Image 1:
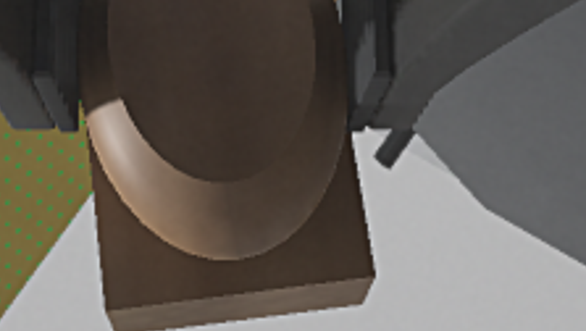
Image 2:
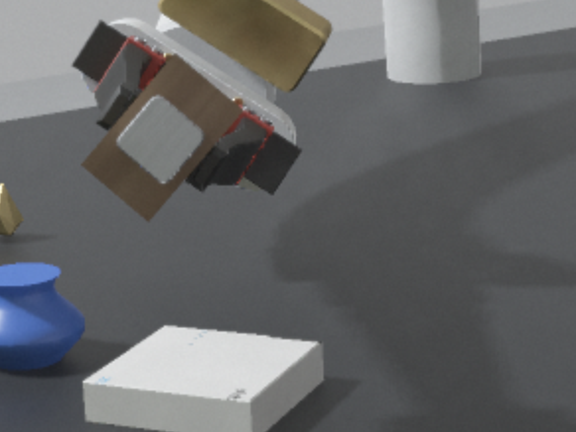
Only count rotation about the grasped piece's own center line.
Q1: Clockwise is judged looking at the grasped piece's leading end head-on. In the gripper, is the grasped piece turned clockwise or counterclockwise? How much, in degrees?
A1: 7° clockwise

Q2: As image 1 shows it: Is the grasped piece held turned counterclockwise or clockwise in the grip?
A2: Counterclockwise

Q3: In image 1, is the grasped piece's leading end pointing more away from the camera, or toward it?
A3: Away
